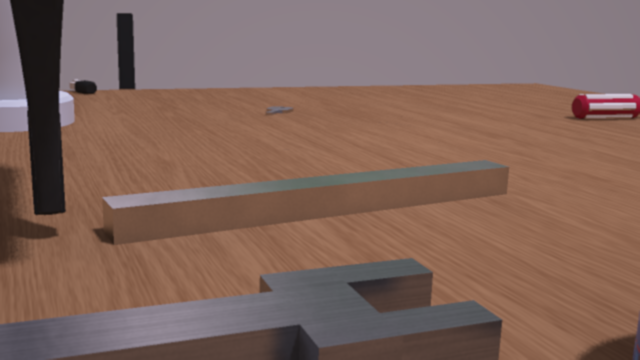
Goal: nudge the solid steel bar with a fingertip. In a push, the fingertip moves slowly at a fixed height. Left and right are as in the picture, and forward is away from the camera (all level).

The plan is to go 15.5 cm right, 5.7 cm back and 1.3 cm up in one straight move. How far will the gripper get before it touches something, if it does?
About 2.1 cm
